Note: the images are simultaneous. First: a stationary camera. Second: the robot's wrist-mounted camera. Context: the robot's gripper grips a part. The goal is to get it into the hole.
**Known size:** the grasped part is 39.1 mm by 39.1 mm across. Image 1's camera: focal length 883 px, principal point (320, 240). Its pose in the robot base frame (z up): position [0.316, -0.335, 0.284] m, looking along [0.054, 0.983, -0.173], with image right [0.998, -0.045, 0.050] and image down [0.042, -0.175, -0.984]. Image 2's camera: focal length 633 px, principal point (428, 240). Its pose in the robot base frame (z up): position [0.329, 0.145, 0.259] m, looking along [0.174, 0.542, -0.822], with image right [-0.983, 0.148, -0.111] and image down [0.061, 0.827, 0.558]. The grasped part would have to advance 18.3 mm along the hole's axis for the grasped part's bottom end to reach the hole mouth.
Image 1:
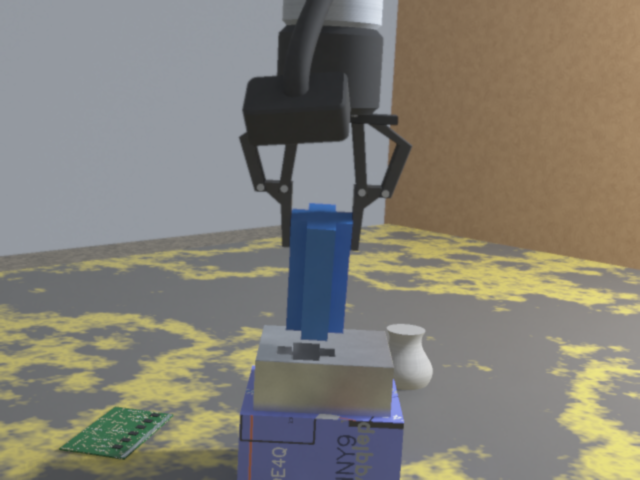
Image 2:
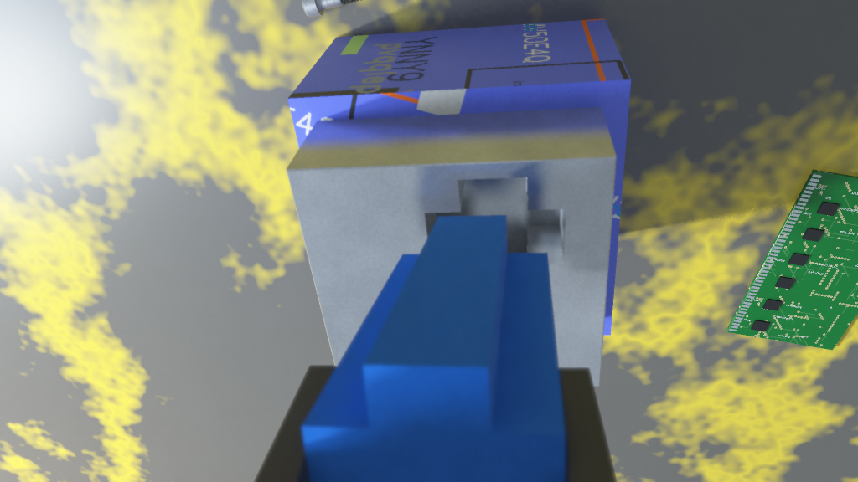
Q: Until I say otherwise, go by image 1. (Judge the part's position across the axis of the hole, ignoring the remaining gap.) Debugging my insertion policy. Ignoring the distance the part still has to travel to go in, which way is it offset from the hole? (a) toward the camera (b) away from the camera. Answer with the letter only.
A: b

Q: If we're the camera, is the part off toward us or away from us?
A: away from us

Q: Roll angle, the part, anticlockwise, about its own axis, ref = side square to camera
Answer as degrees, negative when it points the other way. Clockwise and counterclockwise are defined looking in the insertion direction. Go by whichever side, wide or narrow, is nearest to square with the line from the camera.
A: 1

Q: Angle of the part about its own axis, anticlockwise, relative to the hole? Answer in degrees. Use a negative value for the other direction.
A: 0

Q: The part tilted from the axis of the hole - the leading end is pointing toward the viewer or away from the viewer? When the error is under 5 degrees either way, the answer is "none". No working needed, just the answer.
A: Away

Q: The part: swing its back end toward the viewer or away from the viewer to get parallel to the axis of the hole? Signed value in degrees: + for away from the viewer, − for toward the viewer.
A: 17
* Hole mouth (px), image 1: (306, 351)
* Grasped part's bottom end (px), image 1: (314, 324)
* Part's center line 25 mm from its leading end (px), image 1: (316, 293)
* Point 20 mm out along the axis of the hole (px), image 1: (307, 323)
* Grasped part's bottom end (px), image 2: (475, 284)
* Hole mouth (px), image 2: (495, 238)
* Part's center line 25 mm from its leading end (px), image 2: (466, 322)
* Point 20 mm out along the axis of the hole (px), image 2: (493, 280)
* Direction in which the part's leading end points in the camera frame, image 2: [0.15, -0.30, 0.94]
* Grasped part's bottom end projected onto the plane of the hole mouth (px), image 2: (478, 246)
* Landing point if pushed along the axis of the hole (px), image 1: (313, 350)
